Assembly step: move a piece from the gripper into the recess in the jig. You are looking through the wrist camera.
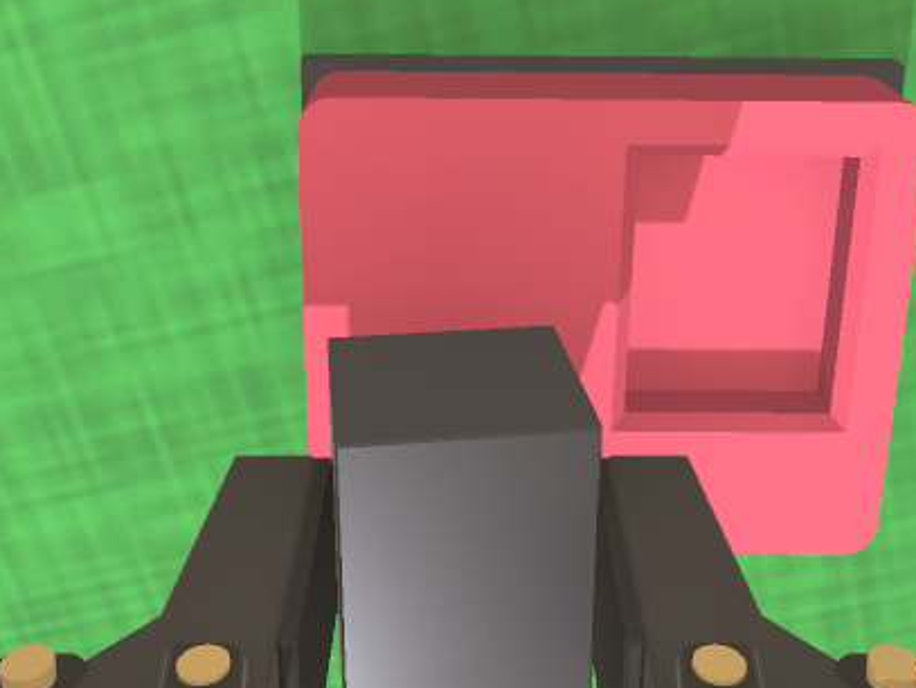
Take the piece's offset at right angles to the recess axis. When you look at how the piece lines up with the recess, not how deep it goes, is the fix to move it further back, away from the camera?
No
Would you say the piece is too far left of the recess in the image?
Yes
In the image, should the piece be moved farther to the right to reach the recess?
Yes
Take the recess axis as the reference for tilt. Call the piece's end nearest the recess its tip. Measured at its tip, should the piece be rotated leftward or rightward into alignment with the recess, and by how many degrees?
Rightward, 7°
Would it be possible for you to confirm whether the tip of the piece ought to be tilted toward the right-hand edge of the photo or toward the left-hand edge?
It ought to be tilted toward the right-hand edge.
